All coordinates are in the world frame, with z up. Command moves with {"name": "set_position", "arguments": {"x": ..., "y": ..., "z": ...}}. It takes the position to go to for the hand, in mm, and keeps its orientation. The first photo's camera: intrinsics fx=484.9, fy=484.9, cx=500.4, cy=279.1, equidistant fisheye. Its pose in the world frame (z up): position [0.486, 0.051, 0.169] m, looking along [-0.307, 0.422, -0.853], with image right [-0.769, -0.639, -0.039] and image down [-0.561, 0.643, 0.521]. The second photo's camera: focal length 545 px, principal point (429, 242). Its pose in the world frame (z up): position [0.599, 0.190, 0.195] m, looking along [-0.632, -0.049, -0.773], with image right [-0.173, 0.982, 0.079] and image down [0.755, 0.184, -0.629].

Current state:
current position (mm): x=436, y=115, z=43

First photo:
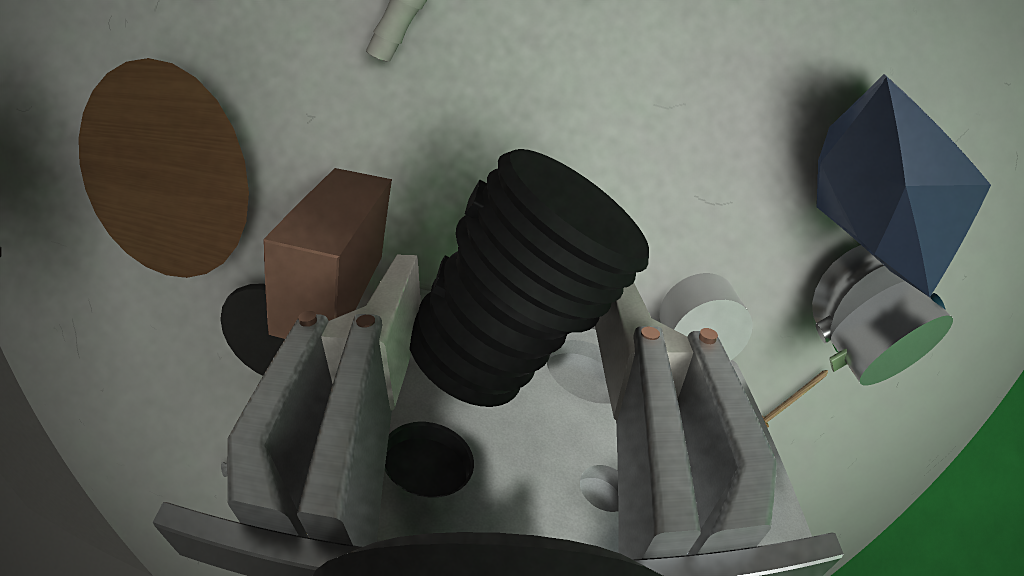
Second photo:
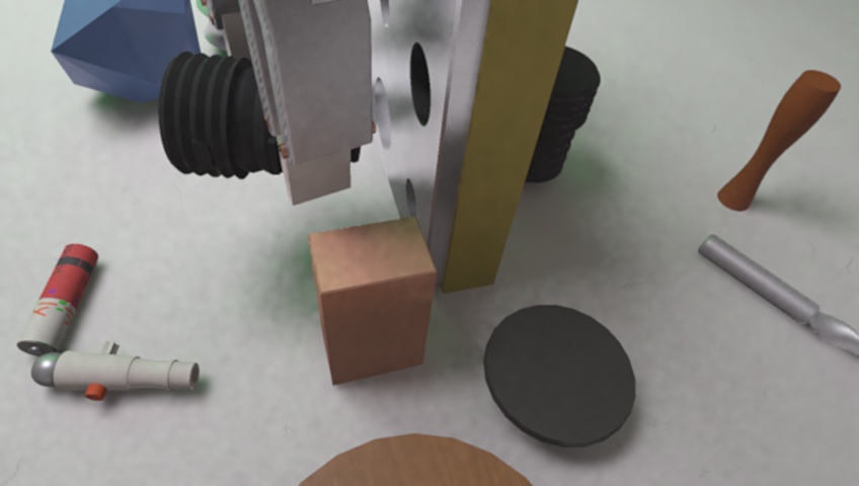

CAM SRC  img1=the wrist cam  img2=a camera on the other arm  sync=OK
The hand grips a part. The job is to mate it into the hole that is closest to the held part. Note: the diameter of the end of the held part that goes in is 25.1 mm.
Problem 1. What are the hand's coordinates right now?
x=436, y=115, z=43
